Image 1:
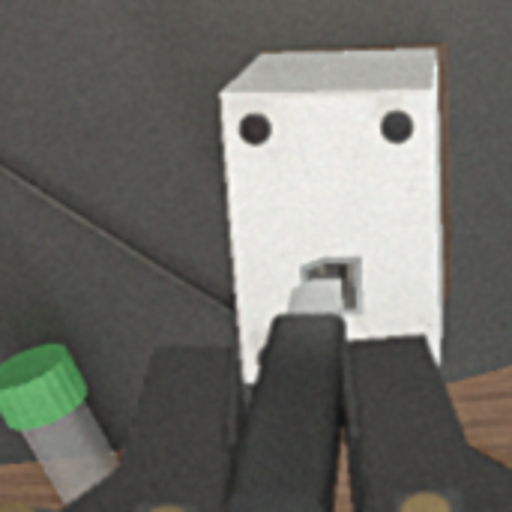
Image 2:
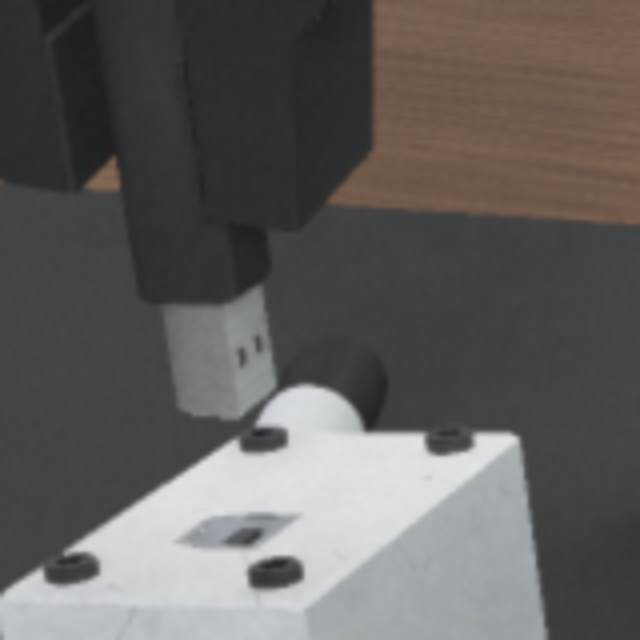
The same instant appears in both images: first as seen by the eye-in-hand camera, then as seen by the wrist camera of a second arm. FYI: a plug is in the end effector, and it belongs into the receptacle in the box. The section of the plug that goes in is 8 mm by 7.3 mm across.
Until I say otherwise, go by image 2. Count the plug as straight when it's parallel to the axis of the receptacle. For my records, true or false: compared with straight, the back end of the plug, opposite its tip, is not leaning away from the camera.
True

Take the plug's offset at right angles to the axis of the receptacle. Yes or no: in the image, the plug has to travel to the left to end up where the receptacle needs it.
Yes

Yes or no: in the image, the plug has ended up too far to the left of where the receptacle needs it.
No

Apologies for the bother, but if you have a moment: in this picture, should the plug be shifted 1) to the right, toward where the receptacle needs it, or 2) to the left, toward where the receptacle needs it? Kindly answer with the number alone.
2

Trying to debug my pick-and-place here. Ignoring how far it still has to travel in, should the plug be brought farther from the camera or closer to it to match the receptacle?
Closer

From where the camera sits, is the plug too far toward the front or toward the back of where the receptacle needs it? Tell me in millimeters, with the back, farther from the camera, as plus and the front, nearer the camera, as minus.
+3 mm

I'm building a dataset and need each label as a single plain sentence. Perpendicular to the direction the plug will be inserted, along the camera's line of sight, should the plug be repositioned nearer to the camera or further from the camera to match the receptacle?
It should be repositioned nearer to the camera.
